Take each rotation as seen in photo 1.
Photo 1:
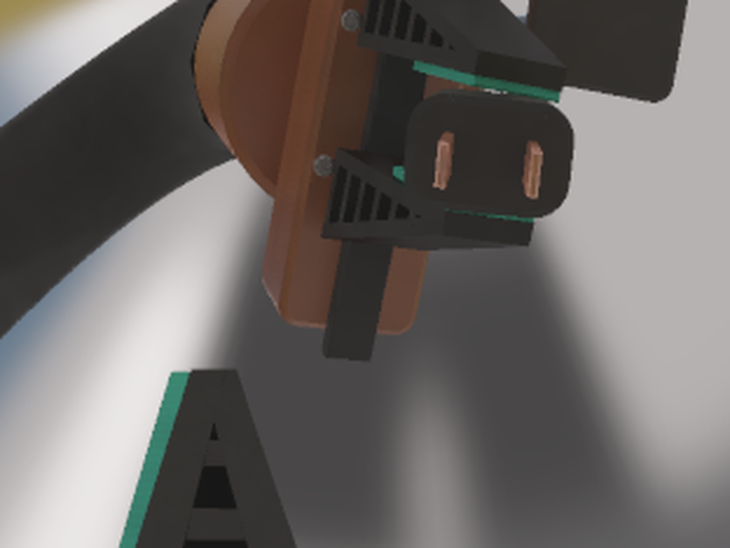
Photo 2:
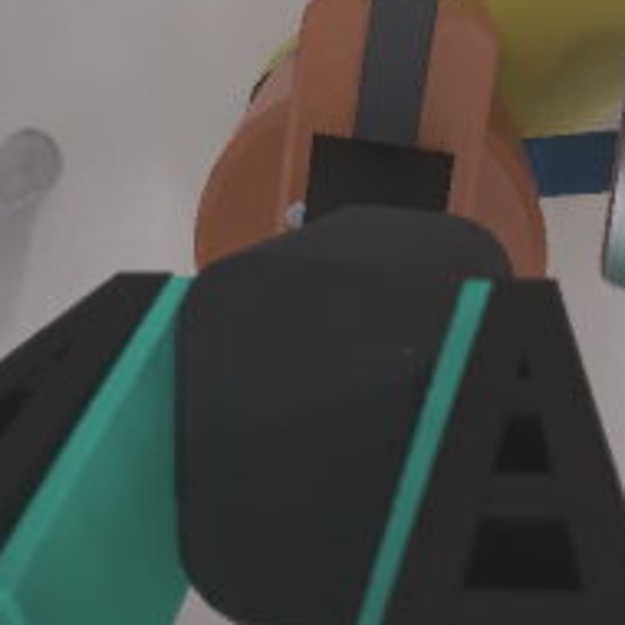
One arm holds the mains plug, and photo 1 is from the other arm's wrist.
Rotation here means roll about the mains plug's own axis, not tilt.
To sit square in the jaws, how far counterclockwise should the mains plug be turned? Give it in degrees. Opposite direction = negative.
-6

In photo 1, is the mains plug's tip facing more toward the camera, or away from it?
toward
